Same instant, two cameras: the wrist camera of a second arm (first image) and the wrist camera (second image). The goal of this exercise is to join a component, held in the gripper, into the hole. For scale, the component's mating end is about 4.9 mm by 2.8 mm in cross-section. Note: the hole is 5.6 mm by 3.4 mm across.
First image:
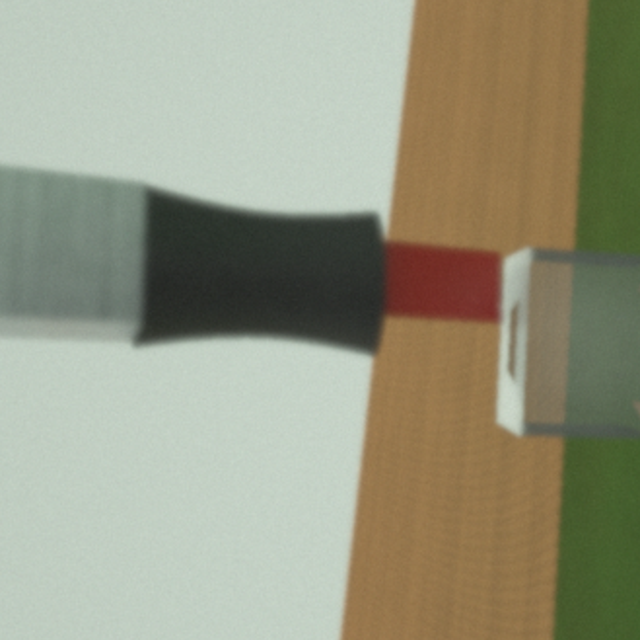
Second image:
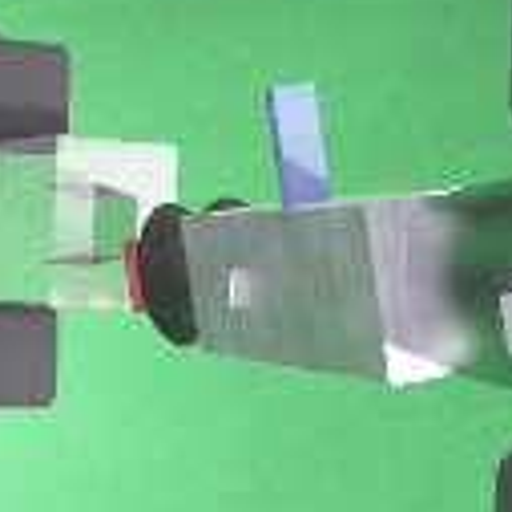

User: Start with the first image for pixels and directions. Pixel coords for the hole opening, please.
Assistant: [512, 340]
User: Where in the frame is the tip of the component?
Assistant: [493, 292]
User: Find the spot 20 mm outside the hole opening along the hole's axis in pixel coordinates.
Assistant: [179, 324]
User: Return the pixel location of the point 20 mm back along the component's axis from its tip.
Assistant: [165, 266]
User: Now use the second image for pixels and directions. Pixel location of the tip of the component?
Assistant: [146, 273]
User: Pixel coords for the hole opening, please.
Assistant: [115, 225]
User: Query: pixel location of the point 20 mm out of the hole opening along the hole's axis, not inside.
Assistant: [281, 225]
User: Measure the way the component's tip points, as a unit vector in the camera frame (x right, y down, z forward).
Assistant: [-0.37, 0.01, 0.93]
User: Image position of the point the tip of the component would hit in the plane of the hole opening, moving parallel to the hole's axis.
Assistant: [138, 273]
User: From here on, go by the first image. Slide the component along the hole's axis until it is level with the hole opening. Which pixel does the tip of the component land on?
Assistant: [510, 293]
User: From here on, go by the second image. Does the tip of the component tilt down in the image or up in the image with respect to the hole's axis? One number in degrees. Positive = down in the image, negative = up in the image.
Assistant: 0
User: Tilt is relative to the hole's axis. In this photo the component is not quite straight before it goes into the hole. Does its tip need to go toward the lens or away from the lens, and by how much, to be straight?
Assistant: Toward the lens, 16°
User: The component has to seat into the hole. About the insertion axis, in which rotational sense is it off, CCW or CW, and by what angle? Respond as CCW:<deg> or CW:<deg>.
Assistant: CCW:11
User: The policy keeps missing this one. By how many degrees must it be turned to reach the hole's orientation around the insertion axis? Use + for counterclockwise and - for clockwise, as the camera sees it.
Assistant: -11°
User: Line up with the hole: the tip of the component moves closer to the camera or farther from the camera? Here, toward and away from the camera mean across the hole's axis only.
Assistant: closer
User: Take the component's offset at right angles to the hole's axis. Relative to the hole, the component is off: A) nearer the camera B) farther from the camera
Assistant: B
